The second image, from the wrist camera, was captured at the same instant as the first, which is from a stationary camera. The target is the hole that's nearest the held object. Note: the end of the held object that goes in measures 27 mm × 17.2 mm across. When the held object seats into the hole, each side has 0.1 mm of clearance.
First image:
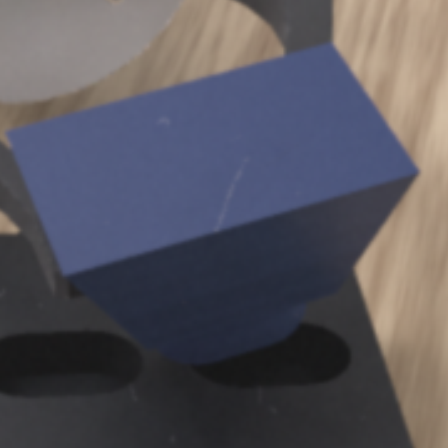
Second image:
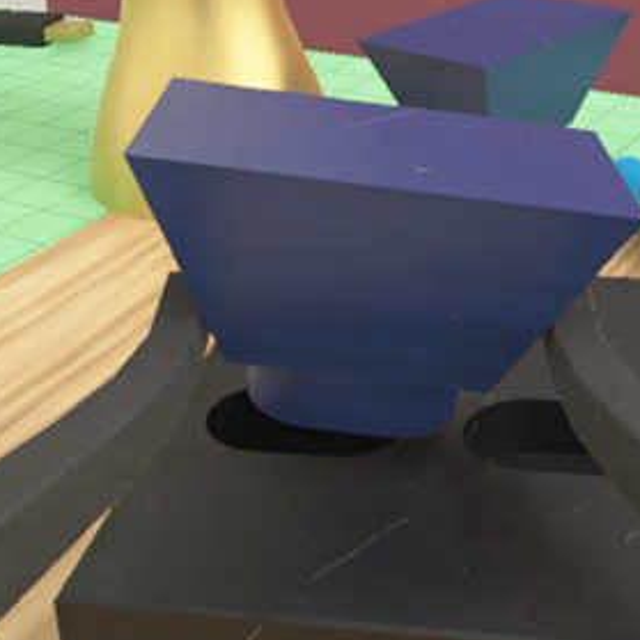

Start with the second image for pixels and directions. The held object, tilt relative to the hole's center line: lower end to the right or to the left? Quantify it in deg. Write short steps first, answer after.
Lower end at [350, 402]
30 mm back along its center line: [381, 181]
If it were straight, that would be at [338, 186]
The difference has a component of 43.6 px to the right
At about 8.32 px/mm, that's 43.6 / 8.32 = 5.2 mm
Its upper end leans asin(5.2 / 30) = 10° that way, so its lower end points to the left
Answer: Left, 10 degrees
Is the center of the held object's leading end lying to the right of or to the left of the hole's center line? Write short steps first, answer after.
Lower end at [350, 402], hole at [306, 418]
Gap along the axis ≈ 4.7 mm
Pushed straight in, it lands at [352, 434]
Its miss has a component of 44.9 px to the right
Scale that way ≈ 7.62 px/mm
Offset = 44.9 / 7.62 = 5.9 mm
Answer: Right
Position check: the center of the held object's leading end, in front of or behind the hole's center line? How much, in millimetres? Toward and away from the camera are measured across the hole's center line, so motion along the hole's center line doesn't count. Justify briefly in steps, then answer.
The second image: lower end at [350, 402], hole at [306, 418]
The first image: lower end at [227, 320], hole at [269, 354]
Let g be the gap along the axis, d the offset away from the second image's camera, and s the offset to the right in the second image
s ≈ 5.9 mm
In the second image it looks 1.5 mm out along the axis: 0.85 g + 0.52 d - 0.01 s = 1.5
In the first image it looks 4.8 mm out along the axis: 0.81 g - 0.52 d - 0.25 s = 4.8
Solving: g = 4.7 mm, d = -4.7 mm
Answer: In front, 4.7 mm
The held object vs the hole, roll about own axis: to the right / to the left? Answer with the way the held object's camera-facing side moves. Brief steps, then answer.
Across its lower end, its midline runs from [252, 391] to [448, 414]
Matched to the hole, that would run from [255, 383] to [447, 422]
So it's rolled about 11° to the right
Answer: Right
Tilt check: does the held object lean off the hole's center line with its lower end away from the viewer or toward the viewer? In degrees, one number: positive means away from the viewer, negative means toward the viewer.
-4
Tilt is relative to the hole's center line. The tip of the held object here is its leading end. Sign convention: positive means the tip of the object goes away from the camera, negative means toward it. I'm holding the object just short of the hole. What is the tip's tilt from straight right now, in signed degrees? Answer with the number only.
-4
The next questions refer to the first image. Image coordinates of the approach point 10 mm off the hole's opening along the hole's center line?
[272, 302]
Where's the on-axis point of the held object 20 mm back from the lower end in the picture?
[215, 226]
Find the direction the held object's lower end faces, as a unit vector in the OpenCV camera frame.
[0.09, 0.87, 0.48]
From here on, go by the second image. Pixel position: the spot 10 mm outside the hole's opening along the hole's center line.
[301, 352]
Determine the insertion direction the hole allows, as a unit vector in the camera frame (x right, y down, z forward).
[0.04, 0.91, 0.42]
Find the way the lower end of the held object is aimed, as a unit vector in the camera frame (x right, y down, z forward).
[-0.13, 0.93, 0.34]
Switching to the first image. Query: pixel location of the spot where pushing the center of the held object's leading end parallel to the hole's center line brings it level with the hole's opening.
[225, 344]
